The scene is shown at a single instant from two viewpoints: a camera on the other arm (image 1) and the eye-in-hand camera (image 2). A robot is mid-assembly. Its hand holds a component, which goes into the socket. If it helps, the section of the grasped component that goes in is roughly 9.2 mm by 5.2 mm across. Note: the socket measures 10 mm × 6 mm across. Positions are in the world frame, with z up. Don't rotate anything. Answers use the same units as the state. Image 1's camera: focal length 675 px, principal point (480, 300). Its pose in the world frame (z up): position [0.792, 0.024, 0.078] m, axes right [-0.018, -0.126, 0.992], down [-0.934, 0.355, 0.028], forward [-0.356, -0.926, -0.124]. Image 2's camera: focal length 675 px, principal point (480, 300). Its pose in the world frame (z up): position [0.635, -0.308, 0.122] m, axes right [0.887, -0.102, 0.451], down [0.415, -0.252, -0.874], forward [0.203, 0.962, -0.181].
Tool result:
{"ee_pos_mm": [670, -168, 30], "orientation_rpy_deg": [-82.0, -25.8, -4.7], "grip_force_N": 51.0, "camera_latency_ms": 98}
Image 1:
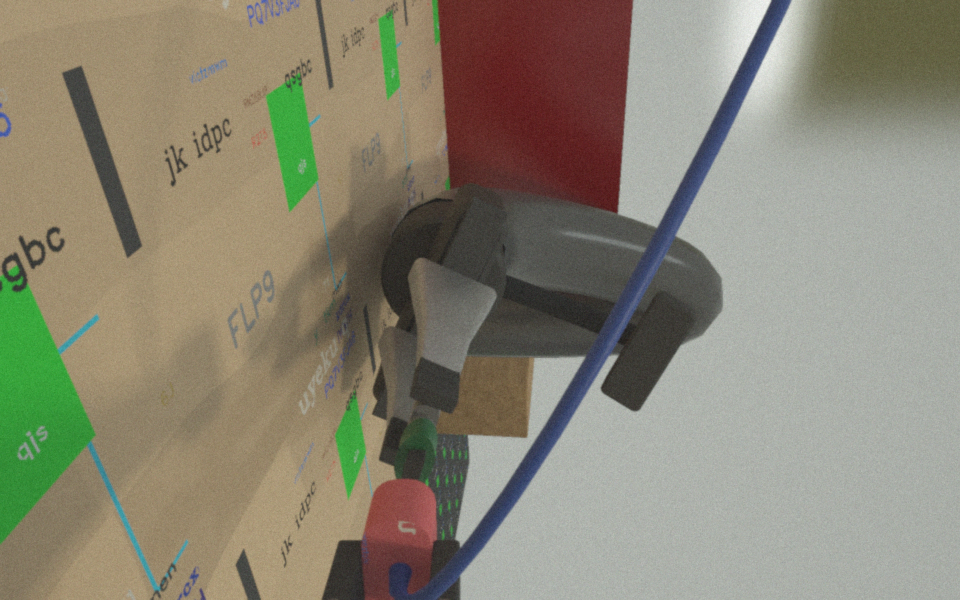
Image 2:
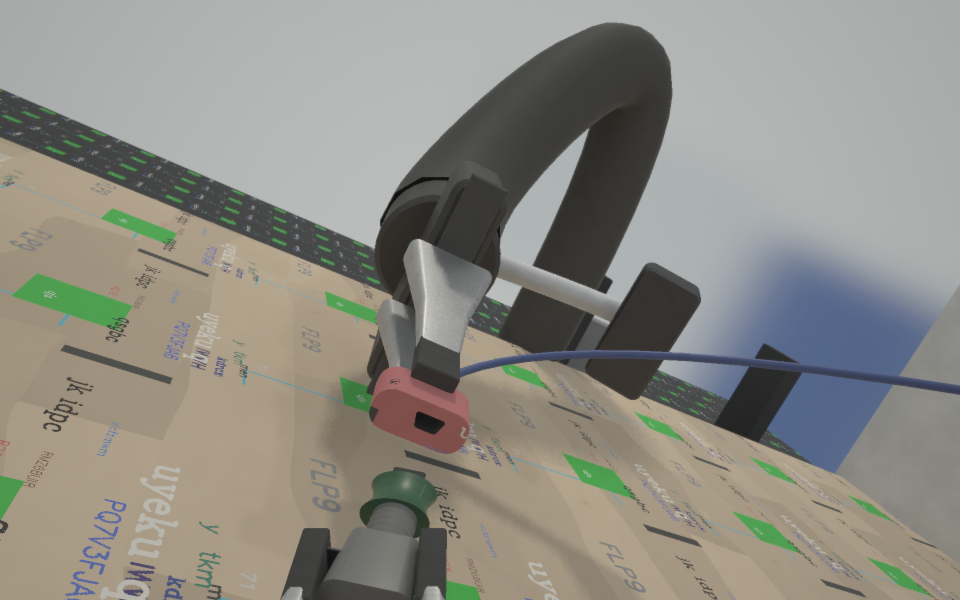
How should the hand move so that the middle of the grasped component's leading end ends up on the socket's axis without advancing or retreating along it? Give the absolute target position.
[674, -168, 32]
